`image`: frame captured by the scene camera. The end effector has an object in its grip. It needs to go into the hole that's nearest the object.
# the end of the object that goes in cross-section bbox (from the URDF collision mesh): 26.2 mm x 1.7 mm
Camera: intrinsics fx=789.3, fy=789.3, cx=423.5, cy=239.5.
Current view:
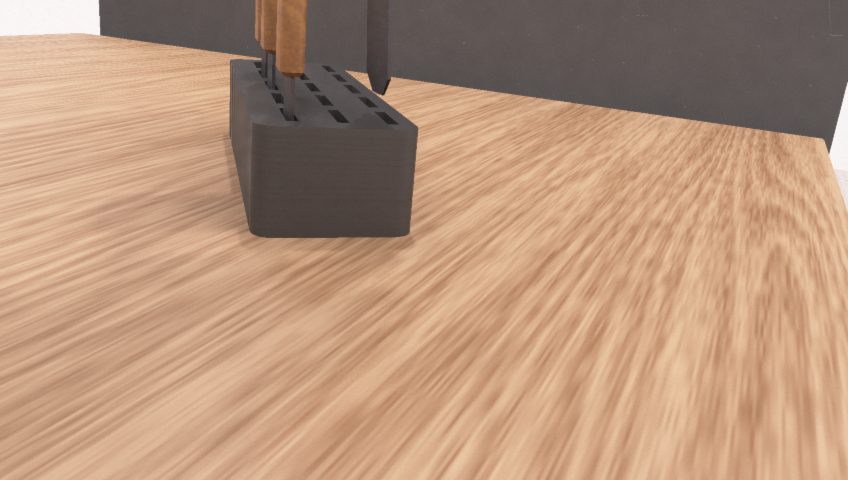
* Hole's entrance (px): x=386, y=117
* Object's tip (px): x=378, y=93
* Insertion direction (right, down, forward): [-0.09, 0.94, 0.32]
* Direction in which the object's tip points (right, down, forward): [-0.03, 0.94, 0.34]
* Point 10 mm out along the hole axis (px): x=387, y=95
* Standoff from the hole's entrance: 10.2 mm
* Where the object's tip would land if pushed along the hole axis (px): x=376, y=116
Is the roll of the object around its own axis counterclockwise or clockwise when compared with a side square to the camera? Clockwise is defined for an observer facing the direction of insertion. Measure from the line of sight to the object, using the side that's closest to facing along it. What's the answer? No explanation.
Counterclockwise
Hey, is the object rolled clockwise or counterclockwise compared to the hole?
Counterclockwise
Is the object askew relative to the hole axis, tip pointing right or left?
Right
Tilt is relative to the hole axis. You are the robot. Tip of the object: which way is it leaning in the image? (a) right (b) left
a
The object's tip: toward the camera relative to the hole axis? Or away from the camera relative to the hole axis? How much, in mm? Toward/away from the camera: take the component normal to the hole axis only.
Unclear from this view: probably between 1.0 mm away and 12.0 mm away. A closer look or another angle would help.
